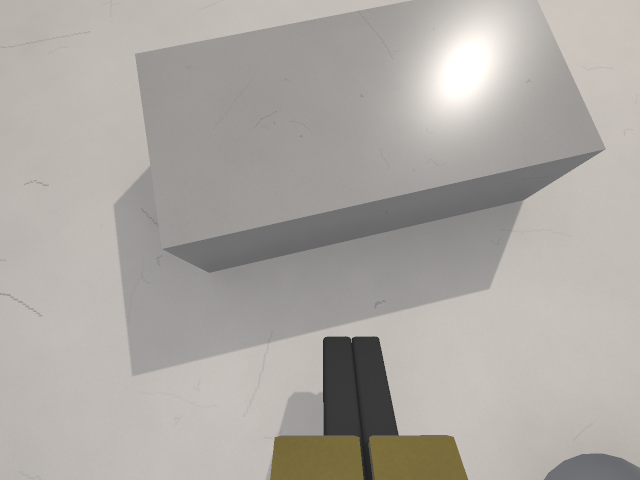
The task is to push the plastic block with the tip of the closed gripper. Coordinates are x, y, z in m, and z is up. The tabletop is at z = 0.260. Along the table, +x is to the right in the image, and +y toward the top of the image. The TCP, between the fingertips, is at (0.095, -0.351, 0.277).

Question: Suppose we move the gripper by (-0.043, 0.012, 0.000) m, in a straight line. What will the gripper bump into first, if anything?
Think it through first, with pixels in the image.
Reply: Path of the gripper's tip: (349, 355) to (217, 317)
Height above the table: 0.017 m to 0.017 m
Nothing is in the way.
Answer: Nothing

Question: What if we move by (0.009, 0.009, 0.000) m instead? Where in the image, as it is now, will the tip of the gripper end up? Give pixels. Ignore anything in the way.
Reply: (376, 326)

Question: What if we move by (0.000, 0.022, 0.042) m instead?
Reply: (363, 263)

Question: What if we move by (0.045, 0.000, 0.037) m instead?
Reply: (566, 367)

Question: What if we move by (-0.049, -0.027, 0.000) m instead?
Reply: (188, 450)

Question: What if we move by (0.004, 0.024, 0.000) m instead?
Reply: (359, 279)
